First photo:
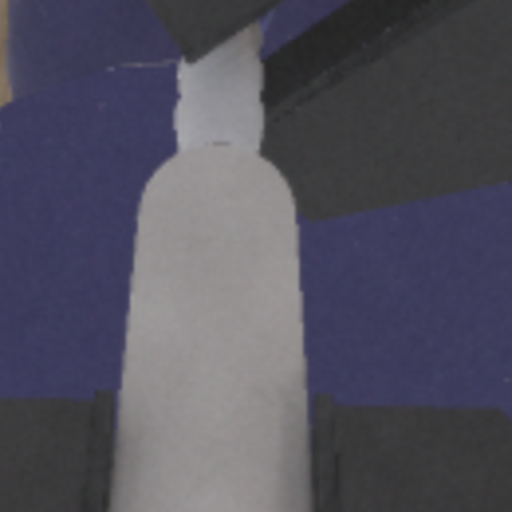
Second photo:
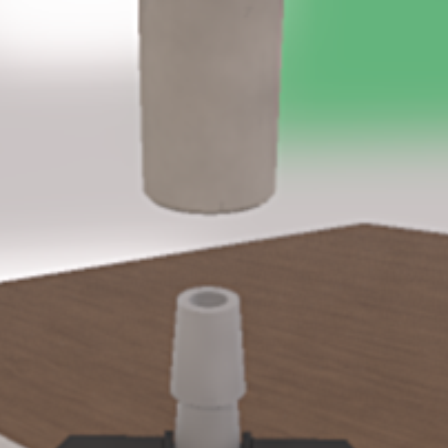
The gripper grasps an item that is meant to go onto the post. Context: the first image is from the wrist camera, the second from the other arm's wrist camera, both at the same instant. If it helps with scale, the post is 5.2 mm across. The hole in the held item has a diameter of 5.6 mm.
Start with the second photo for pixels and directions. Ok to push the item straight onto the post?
Yes. It's lined up and straight, so push it straight on.
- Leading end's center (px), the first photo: [217, 217]
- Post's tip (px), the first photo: [218, 164]
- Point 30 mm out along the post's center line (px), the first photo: [212, 443]
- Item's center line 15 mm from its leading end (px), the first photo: [214, 353]
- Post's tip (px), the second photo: [208, 299]
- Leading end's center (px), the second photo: [209, 193]
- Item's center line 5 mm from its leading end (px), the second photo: [209, 108]
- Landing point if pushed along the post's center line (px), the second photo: [208, 299]
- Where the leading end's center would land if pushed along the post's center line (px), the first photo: [218, 164]
